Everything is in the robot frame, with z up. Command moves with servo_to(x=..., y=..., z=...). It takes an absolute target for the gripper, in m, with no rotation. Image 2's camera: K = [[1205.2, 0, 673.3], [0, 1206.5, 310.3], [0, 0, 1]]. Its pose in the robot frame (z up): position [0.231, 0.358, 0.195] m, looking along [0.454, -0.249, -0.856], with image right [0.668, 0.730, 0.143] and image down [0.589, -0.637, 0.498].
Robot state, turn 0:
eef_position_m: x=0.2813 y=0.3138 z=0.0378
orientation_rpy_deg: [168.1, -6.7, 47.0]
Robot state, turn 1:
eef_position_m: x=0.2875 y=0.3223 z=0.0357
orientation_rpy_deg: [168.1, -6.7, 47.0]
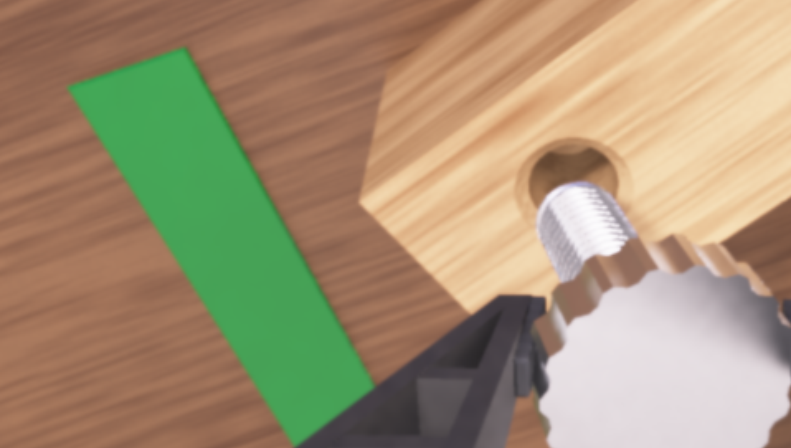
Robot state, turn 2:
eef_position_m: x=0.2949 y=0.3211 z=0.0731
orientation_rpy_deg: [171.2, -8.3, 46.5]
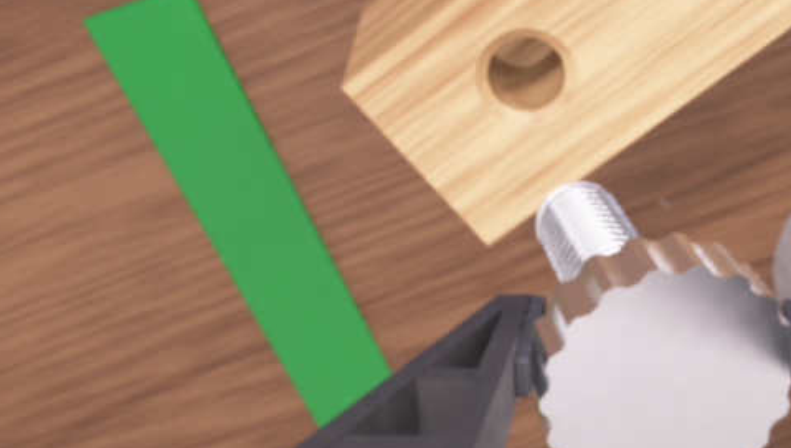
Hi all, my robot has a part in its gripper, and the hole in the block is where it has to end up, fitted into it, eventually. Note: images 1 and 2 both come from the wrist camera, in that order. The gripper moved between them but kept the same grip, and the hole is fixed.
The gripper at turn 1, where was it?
x=0.2875 y=0.3223 z=0.0357
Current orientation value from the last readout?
[171.2, -8.3, 46.5]
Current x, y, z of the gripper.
x=0.2949 y=0.3211 z=0.0731
